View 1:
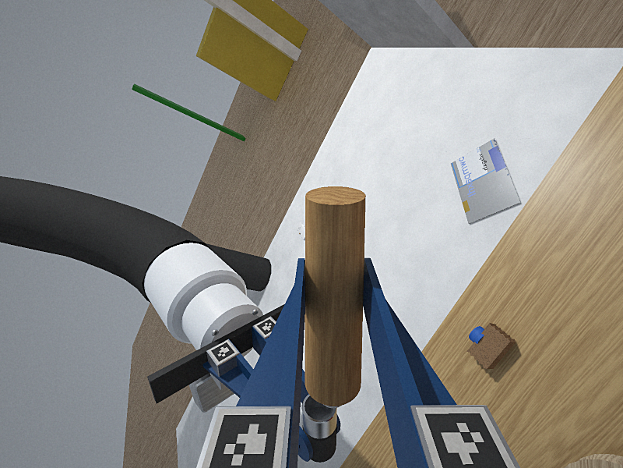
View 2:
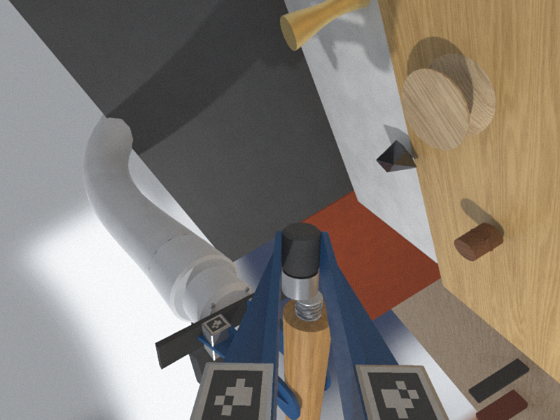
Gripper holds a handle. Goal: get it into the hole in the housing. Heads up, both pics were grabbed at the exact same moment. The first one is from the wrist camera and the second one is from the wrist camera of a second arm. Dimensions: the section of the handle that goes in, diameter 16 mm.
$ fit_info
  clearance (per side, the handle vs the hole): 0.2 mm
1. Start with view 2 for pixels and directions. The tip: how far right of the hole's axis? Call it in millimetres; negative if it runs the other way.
5
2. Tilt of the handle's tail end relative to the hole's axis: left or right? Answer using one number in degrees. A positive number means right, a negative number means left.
-1
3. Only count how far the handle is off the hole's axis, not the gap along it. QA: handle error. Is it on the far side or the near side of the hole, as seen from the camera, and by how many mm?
Far side, 5 mm
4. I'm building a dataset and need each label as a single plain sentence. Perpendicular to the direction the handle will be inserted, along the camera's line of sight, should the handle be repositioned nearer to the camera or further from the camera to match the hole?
It should be repositioned nearer to the camera.
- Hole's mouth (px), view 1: (319, 405)
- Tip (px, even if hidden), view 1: (332, 395)
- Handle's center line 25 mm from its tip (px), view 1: (333, 362)
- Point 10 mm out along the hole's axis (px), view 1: (319, 393)
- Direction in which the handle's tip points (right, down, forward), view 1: [0.01, 0.91, 0.42]
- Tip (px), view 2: (309, 295)
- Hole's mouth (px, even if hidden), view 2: (299, 289)
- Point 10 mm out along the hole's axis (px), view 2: (299, 304)
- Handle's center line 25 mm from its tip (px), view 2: (307, 330)
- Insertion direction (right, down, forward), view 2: [0.00, -0.94, -0.34]
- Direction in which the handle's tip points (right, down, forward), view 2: [0.01, -0.94, -0.35]
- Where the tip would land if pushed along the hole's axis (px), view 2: (309, 284)
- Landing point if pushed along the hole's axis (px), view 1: (332, 405)
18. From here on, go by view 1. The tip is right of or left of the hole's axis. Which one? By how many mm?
7 mm right
